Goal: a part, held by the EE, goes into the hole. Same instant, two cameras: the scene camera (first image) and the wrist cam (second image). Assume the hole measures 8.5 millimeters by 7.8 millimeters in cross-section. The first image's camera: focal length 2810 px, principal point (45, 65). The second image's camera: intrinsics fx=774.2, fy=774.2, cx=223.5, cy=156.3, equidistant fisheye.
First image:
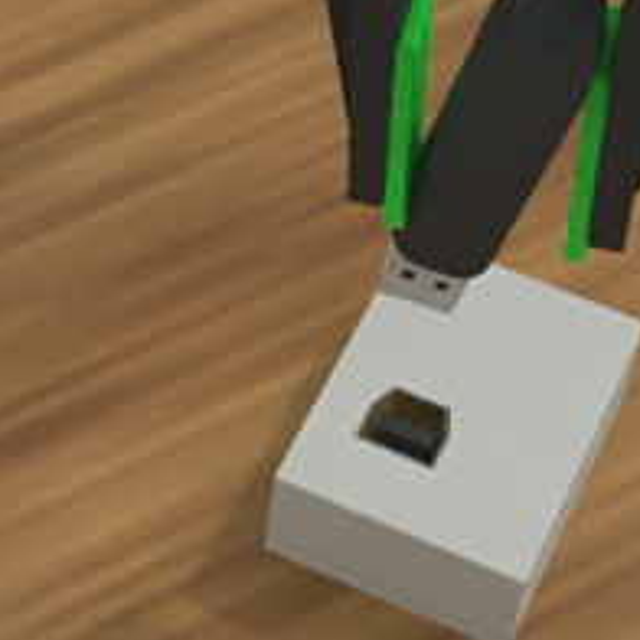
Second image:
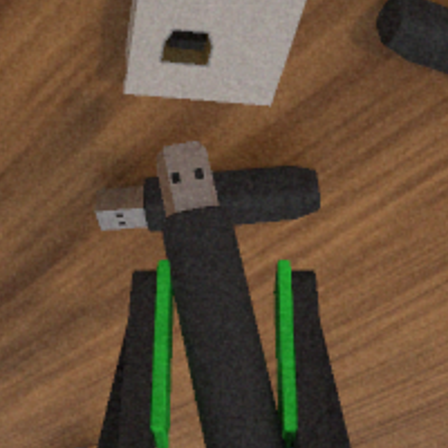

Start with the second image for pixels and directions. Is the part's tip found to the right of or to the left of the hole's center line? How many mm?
1.9 mm left
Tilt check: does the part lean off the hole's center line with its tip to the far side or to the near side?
near side
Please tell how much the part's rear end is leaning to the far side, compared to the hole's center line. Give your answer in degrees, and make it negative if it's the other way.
+12.4
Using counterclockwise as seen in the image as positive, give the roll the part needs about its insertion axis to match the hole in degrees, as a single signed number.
-10.7
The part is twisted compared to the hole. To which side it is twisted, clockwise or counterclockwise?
Counterclockwise
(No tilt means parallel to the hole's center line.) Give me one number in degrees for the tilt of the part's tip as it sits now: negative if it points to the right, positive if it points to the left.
+8.6°
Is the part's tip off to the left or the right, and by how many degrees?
The left, 8.6°
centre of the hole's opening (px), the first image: (407, 425)
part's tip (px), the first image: (420, 273)
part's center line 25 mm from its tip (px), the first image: (479, 161)
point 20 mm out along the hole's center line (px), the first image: (431, 309)
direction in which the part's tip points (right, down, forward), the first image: [-0.11, 0.49, 0.86]
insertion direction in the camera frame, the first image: [-0.03, 0.69, 0.72]
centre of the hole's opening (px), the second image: (187, 47)
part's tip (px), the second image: (180, 153)
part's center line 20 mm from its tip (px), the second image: (206, 272)
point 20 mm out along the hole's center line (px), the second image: (191, 131)
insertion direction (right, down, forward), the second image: [-0.06, -0.77, 0.63]
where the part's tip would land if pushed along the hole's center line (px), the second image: (177, 47)
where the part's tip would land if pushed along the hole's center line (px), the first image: (391, 419)
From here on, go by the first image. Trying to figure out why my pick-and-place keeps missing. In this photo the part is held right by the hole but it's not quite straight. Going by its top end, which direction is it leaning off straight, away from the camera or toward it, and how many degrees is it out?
Toward the camera, 12.7°
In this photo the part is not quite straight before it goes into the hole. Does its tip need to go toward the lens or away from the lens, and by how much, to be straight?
Toward the lens, 12.7°
